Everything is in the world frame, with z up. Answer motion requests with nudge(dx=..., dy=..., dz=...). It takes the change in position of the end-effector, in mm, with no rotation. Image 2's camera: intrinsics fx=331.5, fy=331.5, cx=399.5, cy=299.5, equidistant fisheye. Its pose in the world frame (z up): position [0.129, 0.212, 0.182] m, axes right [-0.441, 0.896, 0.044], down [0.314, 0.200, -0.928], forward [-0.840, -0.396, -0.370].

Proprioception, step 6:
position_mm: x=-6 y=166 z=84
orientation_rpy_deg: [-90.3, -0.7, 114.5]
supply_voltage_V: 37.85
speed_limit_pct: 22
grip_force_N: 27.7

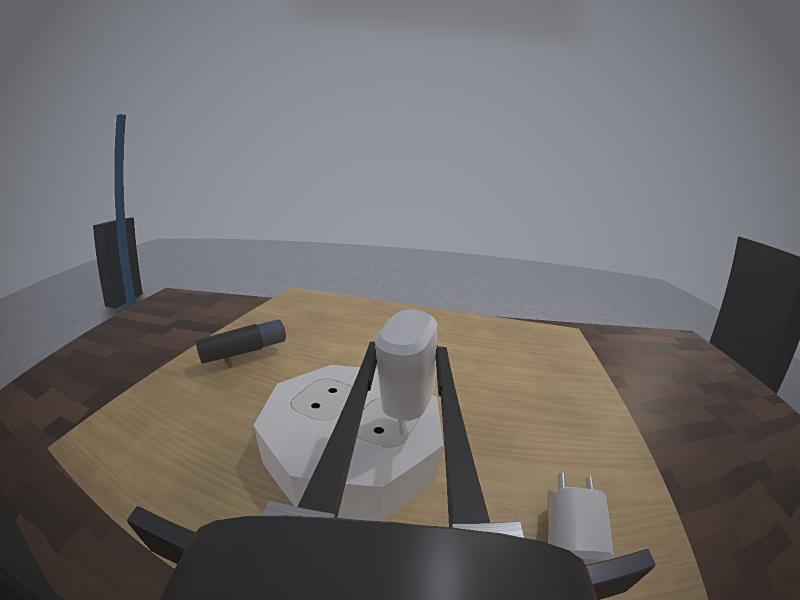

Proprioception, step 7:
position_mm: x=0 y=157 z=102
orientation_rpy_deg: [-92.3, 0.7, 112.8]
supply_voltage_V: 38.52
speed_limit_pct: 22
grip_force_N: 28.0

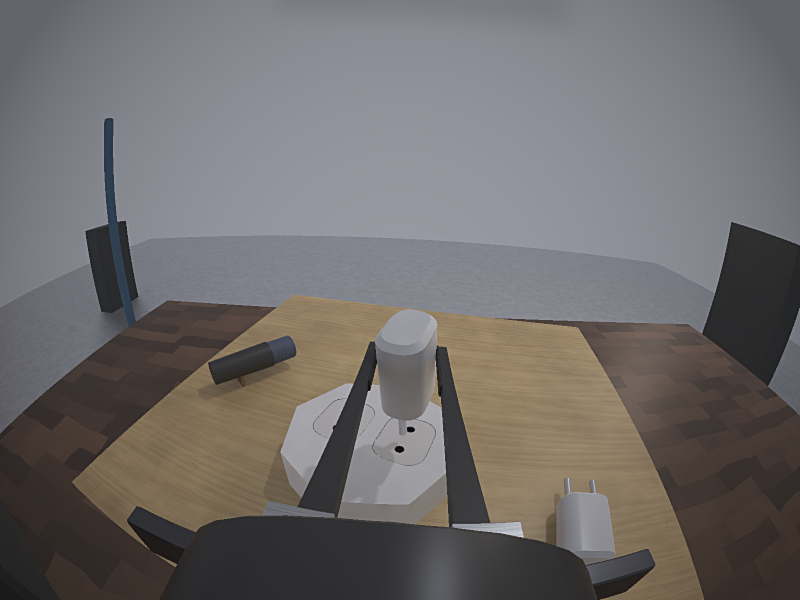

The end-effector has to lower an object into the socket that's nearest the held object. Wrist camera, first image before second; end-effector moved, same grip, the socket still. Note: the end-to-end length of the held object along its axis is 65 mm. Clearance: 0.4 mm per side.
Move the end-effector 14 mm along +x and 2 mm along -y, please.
nudge(dx=14, dy=-2, dz=0)
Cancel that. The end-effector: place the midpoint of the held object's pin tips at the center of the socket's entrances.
nudge(dx=-5, dy=-4, dz=-22)
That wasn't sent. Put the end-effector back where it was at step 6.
nudge(dx=-6, dy=9, dz=-18)
